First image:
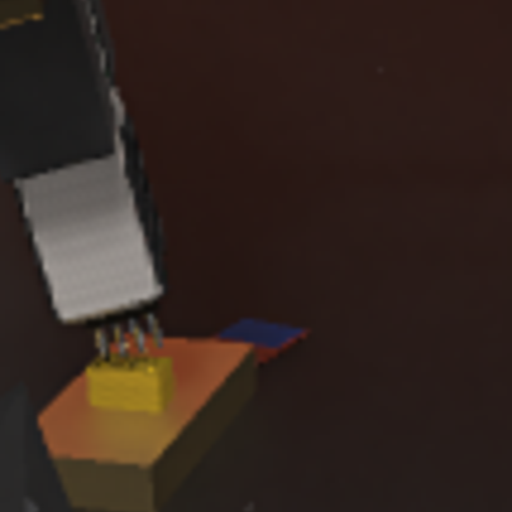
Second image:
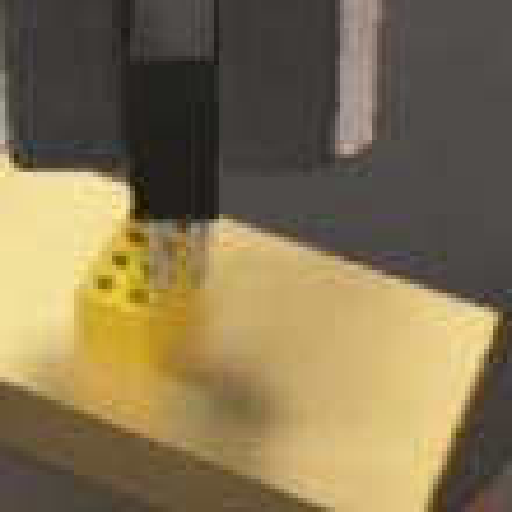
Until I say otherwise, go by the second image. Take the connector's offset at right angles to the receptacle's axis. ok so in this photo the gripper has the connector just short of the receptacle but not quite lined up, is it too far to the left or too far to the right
too far to the right
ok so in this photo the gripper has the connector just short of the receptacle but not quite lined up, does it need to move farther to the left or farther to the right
farther to the left
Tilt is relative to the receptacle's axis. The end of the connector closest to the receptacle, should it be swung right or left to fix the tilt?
It should be swung left.
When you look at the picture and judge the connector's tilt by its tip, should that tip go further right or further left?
The tip should go further left.
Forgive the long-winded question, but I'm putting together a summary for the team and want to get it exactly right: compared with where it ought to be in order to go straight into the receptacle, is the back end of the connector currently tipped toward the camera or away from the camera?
Away
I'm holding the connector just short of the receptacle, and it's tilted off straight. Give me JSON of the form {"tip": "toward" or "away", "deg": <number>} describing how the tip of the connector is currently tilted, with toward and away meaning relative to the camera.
{"tip": "toward", "deg": 12}
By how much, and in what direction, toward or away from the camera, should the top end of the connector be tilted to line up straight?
12° toward the camera
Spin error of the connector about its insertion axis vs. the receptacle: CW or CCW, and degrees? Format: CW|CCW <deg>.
CCW 23
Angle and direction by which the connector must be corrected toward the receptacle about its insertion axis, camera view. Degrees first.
23° clockwise
